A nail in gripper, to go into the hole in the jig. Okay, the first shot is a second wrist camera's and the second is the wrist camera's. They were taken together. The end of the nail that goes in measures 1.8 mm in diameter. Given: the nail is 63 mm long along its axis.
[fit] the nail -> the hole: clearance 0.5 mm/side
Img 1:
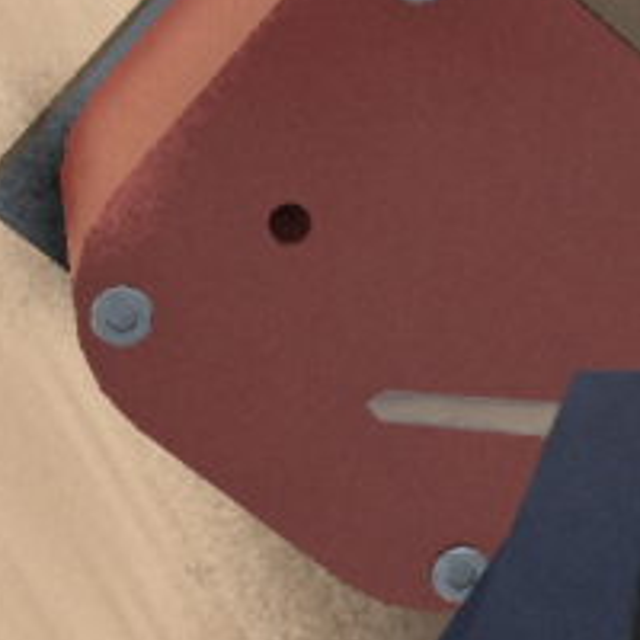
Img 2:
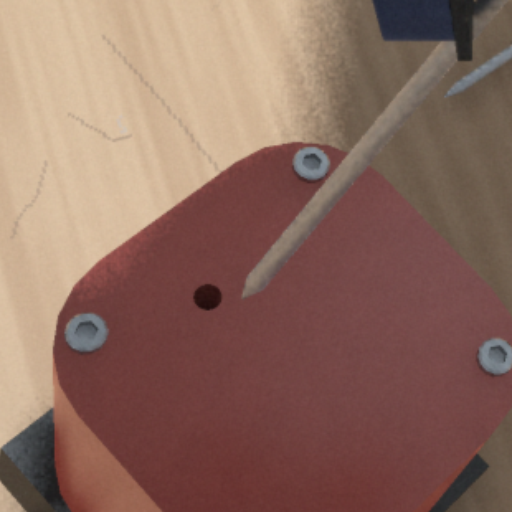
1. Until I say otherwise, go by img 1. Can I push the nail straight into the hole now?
Not yet. Tilt the nail's tail end 17 deg to the left and 12 deg toward the bottom of the picture, pivoting on its tip. Shift the nail 3 mm to the left and 7 mm toward the top of the picture. Then push it straight in.
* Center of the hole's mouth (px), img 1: [289, 224]
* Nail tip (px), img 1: [368, 404]
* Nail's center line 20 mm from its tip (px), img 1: [517, 416]
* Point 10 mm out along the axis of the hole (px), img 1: [305, 257]
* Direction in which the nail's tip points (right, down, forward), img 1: [-0.55, -0.01, 0.83]
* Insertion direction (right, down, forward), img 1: [-0.28, -0.24, 0.93]
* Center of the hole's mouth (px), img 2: [207, 297]
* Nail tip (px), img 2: [242, 298]
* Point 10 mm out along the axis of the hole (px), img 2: [216, 258]
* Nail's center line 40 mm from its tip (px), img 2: [470, 26]
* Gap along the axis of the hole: 19 mm
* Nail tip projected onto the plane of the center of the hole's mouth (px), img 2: [223, 368]
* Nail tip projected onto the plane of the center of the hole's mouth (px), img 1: [333, 328]
